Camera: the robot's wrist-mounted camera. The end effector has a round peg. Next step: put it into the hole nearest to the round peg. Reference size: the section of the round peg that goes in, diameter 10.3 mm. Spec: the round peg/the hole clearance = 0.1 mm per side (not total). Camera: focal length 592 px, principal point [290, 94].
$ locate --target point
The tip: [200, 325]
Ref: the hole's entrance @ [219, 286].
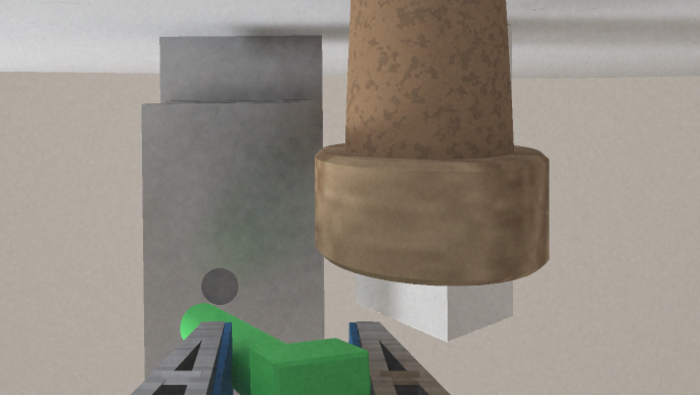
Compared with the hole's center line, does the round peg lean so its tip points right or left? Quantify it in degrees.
left, 15°
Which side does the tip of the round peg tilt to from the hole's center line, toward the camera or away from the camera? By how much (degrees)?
away, 19°
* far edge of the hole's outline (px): [213, 303]
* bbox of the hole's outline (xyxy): [201, 268, 238, 304]
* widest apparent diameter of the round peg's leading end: 34 px
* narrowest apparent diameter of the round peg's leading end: 30 px
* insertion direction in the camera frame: [0.00, -0.01, 1.00]
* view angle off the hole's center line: 20°
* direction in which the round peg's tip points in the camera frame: [-0.35, 0.20, 0.91]
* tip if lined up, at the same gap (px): [205, 326]
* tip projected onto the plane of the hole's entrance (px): [215, 285]
